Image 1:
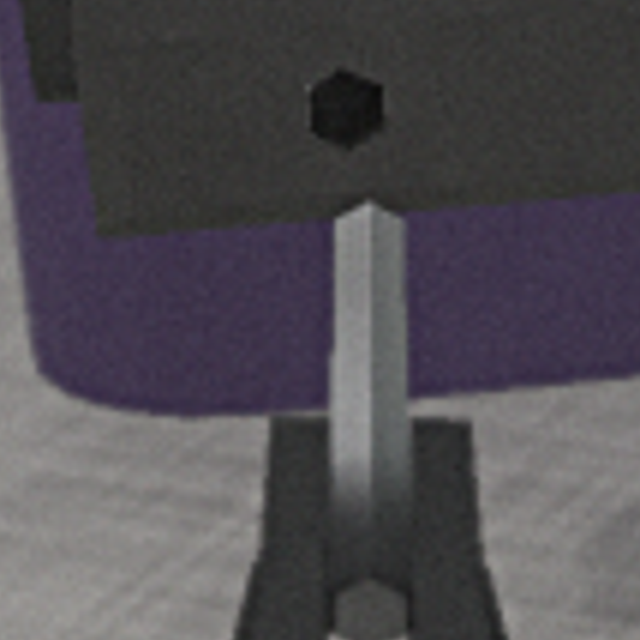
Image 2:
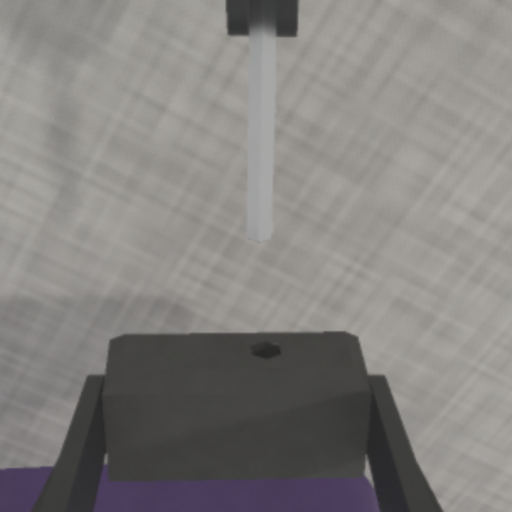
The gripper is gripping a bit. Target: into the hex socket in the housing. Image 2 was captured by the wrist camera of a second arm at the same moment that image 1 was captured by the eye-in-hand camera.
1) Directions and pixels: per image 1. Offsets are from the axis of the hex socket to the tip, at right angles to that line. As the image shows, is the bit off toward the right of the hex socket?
Yes
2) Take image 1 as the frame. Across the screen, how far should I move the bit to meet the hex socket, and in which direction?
1.1 mm to the left
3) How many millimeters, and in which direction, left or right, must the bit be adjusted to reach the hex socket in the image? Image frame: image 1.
1.1 mm, left
